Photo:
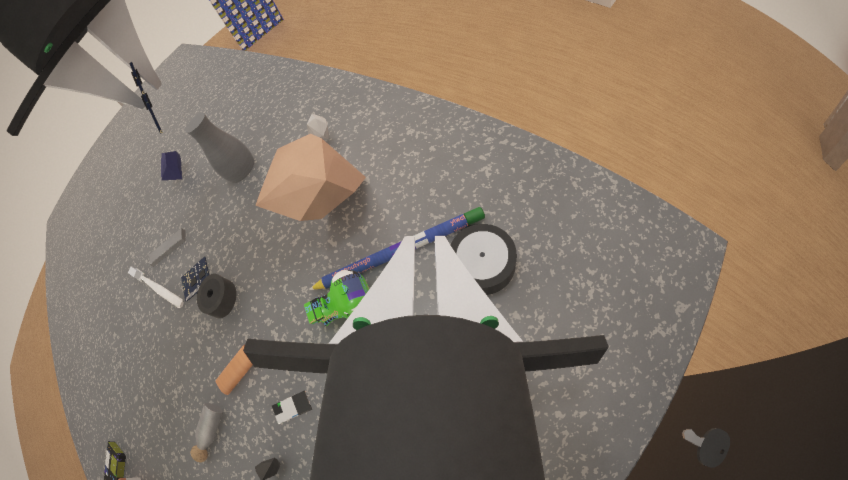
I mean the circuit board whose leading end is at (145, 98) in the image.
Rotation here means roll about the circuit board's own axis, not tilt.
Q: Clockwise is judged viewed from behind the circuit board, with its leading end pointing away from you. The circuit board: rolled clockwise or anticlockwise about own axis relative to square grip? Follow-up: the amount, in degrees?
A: Anticlockwise, 24°
